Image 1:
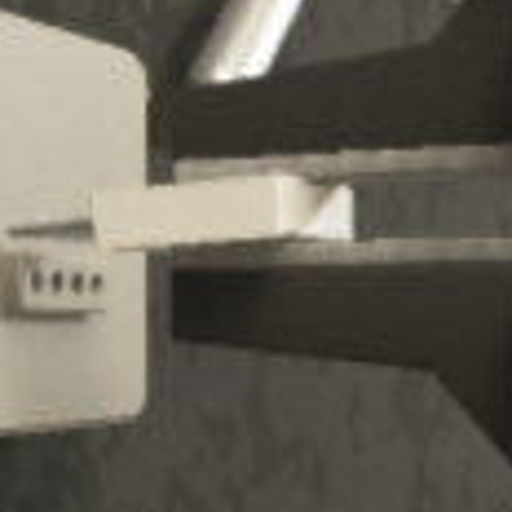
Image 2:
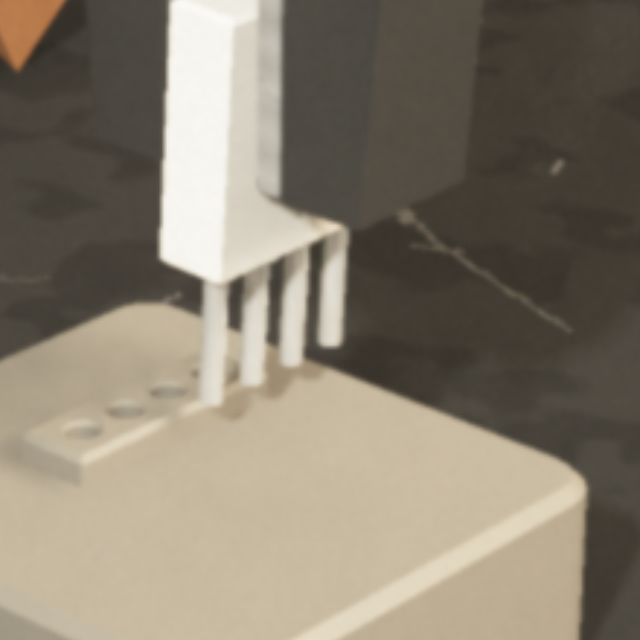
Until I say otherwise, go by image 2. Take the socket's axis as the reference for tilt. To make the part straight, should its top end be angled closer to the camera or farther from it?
It should be angled farther from the camera.
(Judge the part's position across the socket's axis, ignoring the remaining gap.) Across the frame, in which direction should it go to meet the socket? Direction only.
left
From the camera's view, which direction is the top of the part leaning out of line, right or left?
Right
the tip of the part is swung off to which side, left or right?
left
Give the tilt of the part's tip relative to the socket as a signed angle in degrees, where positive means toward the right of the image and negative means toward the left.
-2°
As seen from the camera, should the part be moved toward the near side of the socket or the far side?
near
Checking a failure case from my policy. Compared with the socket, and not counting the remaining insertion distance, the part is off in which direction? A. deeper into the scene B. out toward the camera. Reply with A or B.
A
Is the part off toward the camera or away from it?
away
